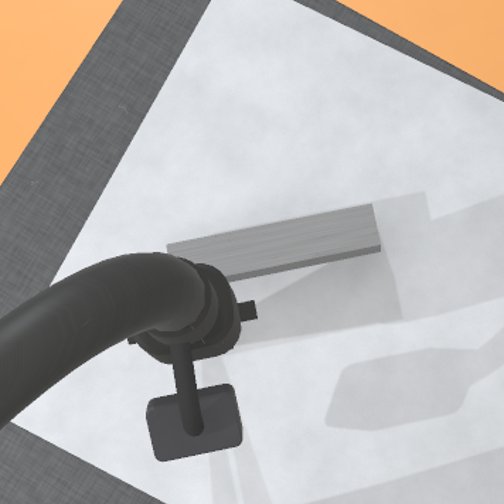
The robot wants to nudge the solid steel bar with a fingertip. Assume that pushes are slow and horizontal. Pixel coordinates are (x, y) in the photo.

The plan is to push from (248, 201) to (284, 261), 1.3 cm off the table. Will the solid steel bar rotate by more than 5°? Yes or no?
No
